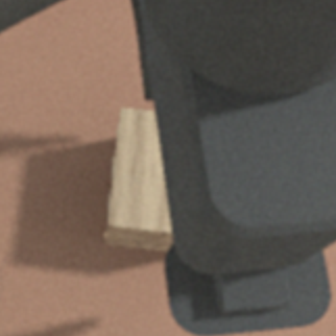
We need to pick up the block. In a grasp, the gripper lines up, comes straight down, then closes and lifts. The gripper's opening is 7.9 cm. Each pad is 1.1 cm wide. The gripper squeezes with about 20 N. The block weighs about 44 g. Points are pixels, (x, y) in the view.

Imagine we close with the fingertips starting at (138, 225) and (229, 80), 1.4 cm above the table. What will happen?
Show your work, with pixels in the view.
Way in: a finger hits the block at (150, 220).
Answer: A finger hits the block on the way in.
